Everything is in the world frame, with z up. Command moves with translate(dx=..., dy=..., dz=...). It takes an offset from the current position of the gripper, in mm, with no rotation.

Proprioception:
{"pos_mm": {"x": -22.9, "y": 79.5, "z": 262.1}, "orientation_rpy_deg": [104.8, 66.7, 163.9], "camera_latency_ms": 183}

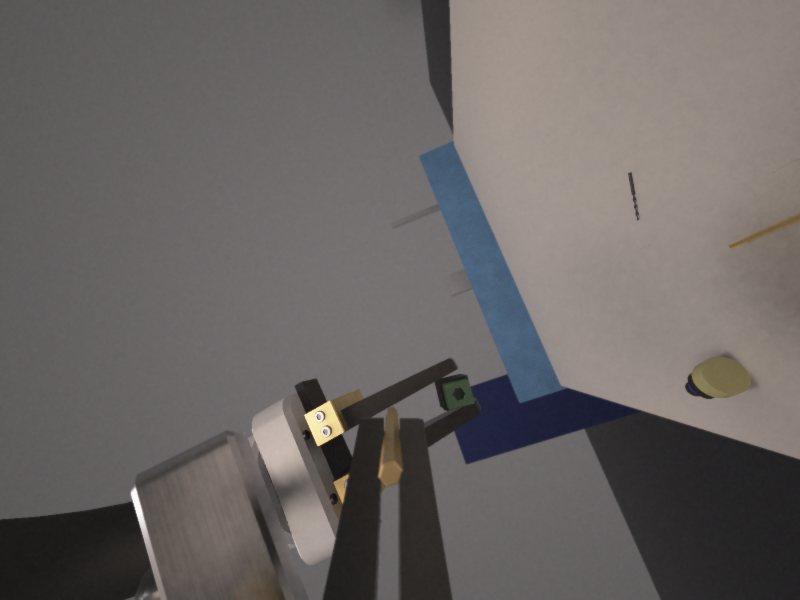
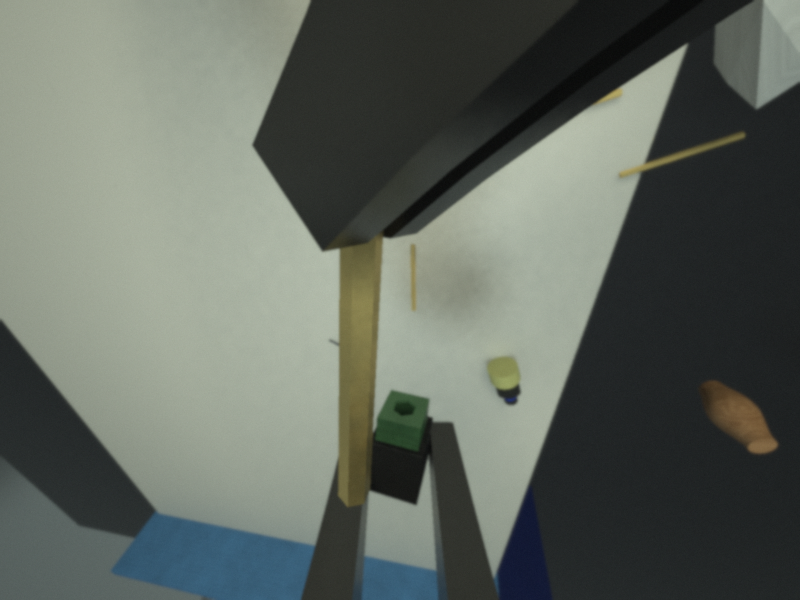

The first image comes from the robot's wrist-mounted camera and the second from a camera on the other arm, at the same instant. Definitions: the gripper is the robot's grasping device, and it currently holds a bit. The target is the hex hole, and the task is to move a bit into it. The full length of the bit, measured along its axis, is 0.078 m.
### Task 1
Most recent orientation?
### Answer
[104.8, 66.7, 163.9]

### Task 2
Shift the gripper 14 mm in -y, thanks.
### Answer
translate(dx=0.0, dy=-14.0, dz=0.0)
